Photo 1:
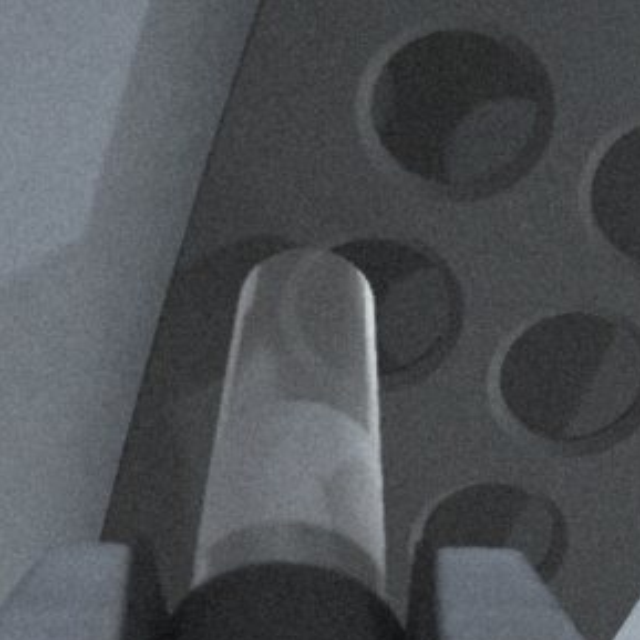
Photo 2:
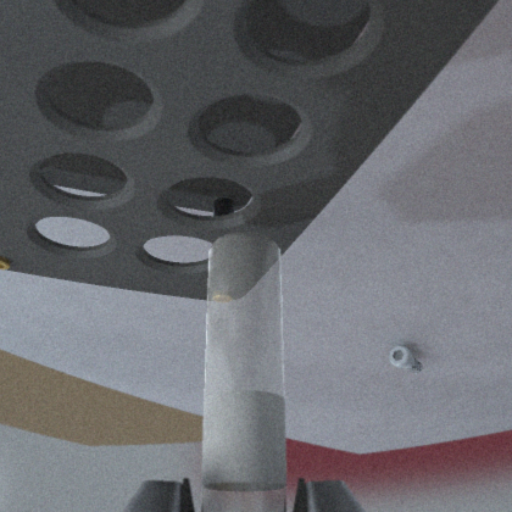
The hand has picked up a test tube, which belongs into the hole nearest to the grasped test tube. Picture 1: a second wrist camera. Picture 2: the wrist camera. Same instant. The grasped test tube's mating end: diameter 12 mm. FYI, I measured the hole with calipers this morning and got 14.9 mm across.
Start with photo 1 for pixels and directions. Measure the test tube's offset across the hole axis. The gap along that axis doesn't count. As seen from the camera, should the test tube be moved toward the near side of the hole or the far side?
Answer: far
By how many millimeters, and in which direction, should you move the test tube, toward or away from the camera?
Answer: 3.7 mm away from the camera
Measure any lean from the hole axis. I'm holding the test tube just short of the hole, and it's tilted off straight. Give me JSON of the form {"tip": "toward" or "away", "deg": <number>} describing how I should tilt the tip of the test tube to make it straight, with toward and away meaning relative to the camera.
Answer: {"tip": "away", "deg": 3}
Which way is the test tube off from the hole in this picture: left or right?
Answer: left
